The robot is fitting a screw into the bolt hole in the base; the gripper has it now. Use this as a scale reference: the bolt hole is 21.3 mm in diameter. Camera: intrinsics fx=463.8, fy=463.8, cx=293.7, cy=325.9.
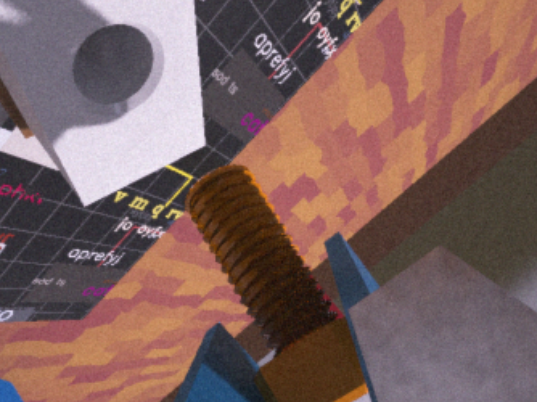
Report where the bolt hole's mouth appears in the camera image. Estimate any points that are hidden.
(119, 72)

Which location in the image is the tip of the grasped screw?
(217, 188)

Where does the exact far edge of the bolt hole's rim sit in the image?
(139, 98)

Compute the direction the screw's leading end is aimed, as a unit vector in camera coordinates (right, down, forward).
[-0.51, -0.85, 0.16]

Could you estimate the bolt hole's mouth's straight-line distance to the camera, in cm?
13.7 cm

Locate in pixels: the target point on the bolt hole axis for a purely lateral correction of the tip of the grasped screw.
(196, 170)

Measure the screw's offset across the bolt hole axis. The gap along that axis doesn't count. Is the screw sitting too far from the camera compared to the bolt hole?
Yes

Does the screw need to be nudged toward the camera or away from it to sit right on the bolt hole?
Toward it

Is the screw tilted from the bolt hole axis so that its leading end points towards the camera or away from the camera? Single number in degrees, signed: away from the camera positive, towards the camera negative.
-1

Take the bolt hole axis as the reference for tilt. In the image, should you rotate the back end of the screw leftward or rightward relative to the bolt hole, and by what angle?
Rightward, 7°
